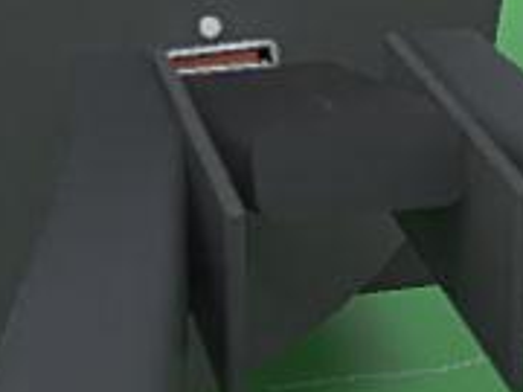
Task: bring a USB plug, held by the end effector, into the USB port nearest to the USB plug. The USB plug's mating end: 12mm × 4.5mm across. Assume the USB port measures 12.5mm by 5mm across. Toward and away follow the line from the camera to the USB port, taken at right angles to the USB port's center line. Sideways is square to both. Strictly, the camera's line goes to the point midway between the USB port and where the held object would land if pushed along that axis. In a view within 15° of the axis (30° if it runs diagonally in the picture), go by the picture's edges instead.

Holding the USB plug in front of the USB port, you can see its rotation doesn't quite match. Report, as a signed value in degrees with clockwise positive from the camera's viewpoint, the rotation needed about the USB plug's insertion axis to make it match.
-3 degrees
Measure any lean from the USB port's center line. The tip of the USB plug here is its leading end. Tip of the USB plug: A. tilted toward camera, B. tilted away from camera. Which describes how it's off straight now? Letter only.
B
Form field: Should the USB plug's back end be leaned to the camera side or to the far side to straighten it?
The back end should be leaned 12° to the far side.
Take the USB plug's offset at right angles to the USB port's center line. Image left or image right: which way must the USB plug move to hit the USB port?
Image right
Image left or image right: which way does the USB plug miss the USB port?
Image left
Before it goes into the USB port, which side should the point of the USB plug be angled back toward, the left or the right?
It should be angled back toward the right.
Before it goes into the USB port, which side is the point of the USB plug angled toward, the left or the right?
It's angled toward the left.
